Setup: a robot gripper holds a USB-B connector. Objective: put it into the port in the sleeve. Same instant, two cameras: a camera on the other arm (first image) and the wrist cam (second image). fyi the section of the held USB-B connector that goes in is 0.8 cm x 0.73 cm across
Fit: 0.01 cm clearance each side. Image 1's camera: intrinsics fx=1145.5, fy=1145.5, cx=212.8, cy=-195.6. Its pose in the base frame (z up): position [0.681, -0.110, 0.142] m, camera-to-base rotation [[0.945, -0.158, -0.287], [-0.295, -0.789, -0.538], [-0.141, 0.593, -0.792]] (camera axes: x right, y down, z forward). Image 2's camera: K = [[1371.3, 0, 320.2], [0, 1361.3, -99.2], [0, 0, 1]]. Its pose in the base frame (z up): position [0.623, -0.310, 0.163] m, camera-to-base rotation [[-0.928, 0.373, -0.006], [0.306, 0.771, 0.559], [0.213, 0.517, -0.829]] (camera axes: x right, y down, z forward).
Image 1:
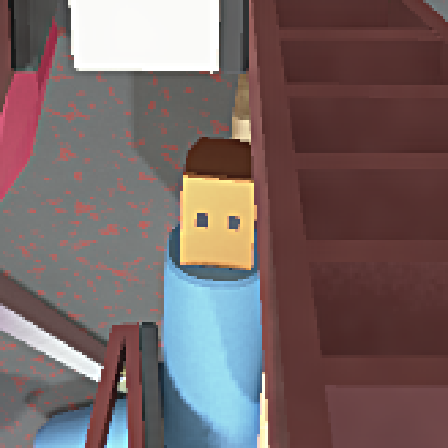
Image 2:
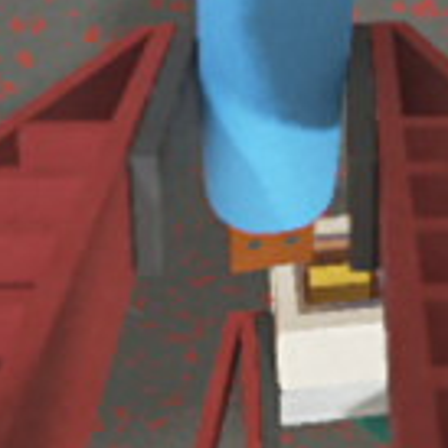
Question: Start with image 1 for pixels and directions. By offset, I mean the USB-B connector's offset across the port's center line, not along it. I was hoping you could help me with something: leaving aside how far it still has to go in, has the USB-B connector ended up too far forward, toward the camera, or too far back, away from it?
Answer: forward
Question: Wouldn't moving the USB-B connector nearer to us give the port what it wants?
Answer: No
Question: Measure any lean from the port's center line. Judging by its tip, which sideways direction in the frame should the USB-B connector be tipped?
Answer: Left
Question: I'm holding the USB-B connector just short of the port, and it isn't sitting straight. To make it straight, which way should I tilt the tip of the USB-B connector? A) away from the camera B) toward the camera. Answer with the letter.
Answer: B
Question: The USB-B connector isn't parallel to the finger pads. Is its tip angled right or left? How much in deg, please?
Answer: right, 4°
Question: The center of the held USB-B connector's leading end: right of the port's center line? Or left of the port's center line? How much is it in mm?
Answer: right, 7.7 mm
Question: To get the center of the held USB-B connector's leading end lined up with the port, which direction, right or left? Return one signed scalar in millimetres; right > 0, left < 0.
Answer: -7.7
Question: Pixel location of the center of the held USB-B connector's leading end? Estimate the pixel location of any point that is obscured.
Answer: (222, 157)
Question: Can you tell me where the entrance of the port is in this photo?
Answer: (150, 33)
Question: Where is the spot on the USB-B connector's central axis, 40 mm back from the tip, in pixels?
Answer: (209, 434)
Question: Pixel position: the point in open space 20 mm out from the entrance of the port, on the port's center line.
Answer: (154, 181)
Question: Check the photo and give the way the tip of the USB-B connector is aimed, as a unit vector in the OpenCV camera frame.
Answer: [0.04, -0.95, -0.32]
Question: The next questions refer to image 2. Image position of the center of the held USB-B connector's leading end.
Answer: (266, 234)
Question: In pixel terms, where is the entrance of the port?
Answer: (339, 271)
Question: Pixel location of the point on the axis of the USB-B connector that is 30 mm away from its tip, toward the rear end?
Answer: (272, 71)
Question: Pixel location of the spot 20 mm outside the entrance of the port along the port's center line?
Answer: (342, 171)
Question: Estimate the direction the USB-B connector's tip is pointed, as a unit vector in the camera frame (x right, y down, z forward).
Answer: [-0.05, 0.64, 0.76]
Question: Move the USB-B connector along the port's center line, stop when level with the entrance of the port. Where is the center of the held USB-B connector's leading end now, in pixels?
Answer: (270, 301)
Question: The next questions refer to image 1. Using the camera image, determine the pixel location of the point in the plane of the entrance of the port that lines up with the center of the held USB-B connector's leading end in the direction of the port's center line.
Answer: (223, 50)
